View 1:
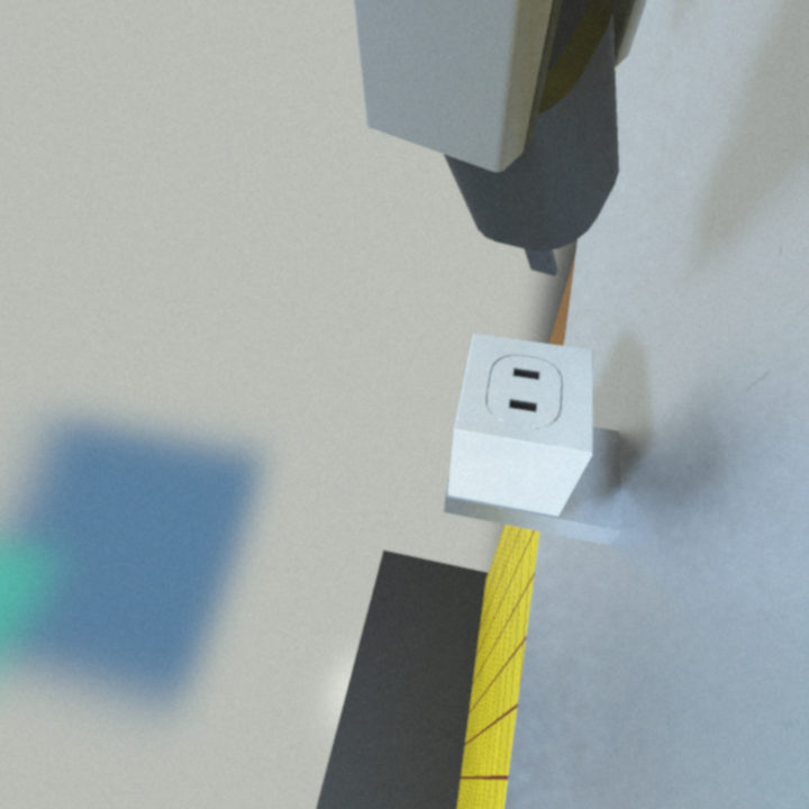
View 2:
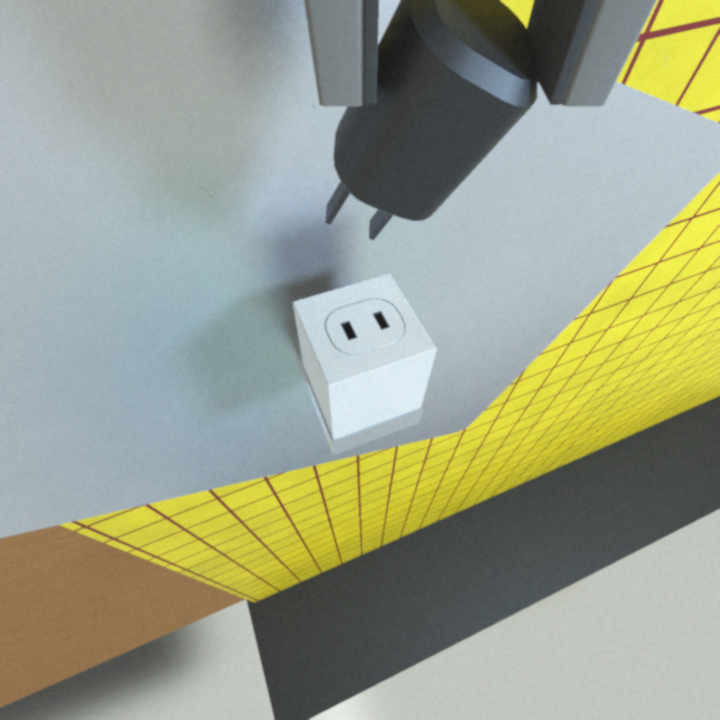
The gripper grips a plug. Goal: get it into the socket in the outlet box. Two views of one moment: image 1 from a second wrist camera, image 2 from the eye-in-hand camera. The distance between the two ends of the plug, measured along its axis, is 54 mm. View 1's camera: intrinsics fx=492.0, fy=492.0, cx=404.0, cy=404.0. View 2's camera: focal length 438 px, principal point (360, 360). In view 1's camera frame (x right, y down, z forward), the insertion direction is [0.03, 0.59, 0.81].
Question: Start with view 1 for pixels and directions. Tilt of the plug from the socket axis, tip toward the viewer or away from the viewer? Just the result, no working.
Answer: away
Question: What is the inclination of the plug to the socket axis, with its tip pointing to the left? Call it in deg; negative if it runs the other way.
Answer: -16
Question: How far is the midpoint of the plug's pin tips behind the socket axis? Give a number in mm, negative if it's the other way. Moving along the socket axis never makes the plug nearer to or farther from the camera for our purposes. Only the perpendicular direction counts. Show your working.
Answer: View 1: tip at (556, 248), socket at (524, 389)
View 2: tip at (349, 223), socket at (365, 325)
Let g be the gap along the axis, d the offset away from view 1's camera, and s the offset to the right in view 1
s ≈ -1.4 mm
In view 1 it looks 34.5 mm out along the axis: 0.63 g + 0.78 d + 0.01 s = 34.5
In view 2 it looks 27.1 mm out along the axis: 0.62 g - 0.24 d + 0.75 s = 27.1
Solving: g = 47.6 mm, d = 5.8 mm
So: +5.8
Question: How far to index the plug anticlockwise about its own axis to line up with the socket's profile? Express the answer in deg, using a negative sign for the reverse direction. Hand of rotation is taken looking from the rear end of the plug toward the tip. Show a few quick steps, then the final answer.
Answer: Across its tip, its midline runs from (544, 245) to (569, 251)
Matched to the socket, that would run from (543, 250) to (570, 247)
So it's rolled about 22° clockwise
So: +22
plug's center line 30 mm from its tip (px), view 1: (534, 156)
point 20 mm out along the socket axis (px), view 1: (536, 345)
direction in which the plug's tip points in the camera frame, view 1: [0.41, 0.30, 0.86]
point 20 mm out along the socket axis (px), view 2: (366, 287)
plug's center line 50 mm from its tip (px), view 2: (470, 47)
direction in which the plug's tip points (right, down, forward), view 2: [-0.44, 0.36, 0.82]
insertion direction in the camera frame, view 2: [-0.01, 0.56, 0.83]
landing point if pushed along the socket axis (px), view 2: (350, 331)
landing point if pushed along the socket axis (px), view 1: (523, 374)
